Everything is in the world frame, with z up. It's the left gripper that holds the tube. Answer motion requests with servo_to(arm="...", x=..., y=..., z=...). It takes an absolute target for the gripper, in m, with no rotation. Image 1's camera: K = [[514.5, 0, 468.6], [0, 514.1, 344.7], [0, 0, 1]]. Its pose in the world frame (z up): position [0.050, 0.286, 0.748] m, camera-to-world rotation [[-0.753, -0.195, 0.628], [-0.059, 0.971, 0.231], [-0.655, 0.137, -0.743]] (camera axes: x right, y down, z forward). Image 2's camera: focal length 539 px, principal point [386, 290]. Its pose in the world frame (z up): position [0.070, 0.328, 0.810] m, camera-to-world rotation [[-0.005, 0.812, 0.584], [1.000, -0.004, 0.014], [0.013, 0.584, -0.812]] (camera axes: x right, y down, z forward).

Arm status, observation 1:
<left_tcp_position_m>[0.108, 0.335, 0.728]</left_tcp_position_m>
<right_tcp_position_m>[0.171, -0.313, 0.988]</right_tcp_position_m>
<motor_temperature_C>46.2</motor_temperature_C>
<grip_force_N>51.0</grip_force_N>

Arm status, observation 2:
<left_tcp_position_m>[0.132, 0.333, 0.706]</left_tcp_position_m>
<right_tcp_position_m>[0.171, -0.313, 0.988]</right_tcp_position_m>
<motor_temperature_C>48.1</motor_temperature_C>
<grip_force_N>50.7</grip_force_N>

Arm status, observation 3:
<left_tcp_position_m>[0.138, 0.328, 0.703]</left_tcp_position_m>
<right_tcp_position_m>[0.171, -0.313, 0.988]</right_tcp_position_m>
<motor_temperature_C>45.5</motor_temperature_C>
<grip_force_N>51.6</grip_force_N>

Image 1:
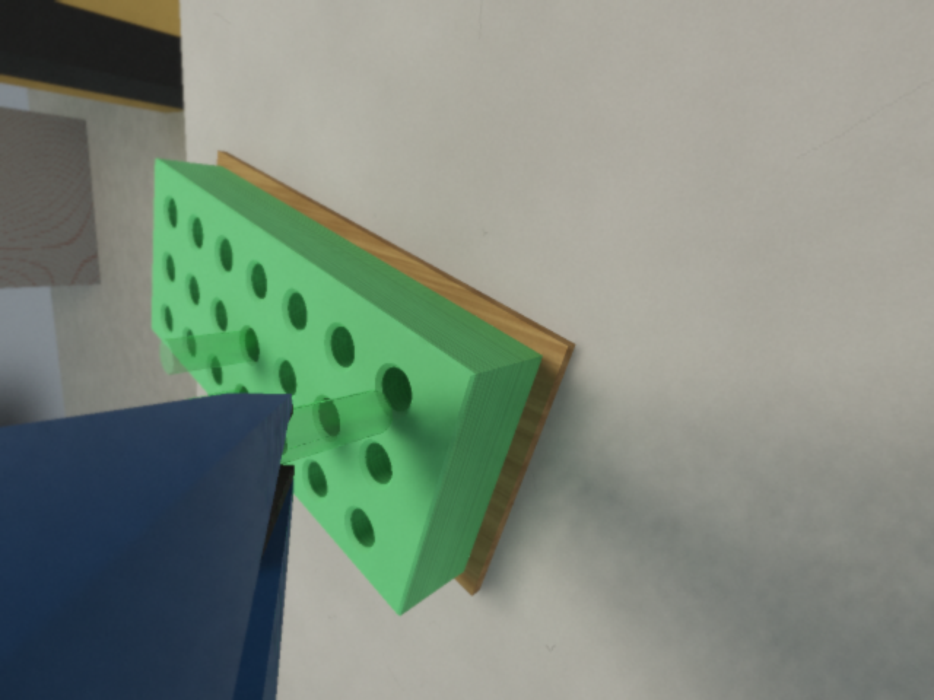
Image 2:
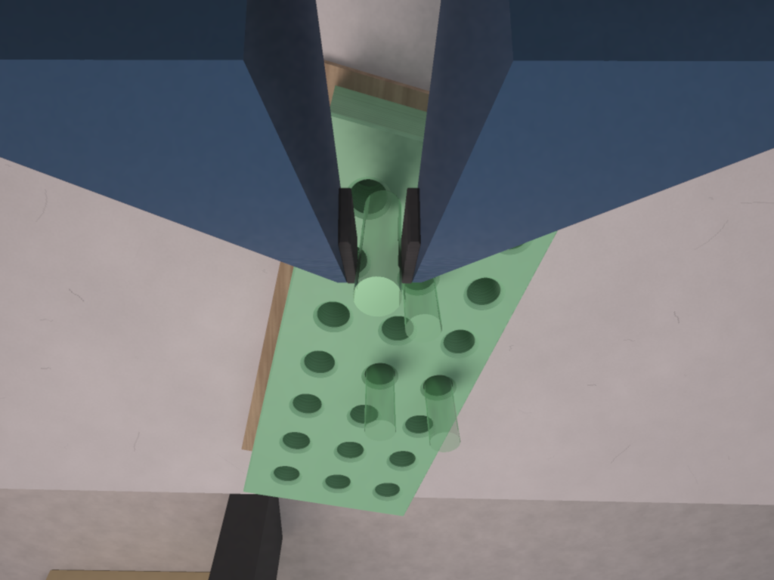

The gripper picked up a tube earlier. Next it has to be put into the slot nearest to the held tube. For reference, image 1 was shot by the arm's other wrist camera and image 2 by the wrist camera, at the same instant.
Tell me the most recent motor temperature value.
45.5 C

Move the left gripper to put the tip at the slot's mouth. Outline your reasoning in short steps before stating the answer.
Now at [0.138, 0.328, 0.703]
Move by [0.000, -0.004, -0.004]
x: 0.138 + 0.000 = 0.138
y: 0.328 - 0.004 = 0.324
z: 0.703 - 0.004 = 0.699
So: servo_to(arm="left", x=0.138, y=0.324, z=0.699)

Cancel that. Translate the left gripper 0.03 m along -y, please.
servo_to(arm="left", x=0.138, y=0.298, z=0.703)
